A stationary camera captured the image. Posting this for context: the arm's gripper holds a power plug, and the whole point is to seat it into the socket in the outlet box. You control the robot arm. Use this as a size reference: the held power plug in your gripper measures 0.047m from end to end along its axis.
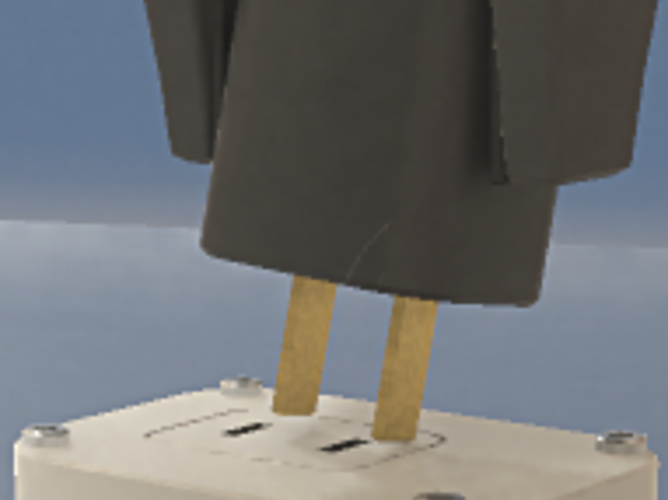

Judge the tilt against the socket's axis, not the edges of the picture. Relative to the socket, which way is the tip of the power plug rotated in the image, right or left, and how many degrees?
Left, 9.2 degrees
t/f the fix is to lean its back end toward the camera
true
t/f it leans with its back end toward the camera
false
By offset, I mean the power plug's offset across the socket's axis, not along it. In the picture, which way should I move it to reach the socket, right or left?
left
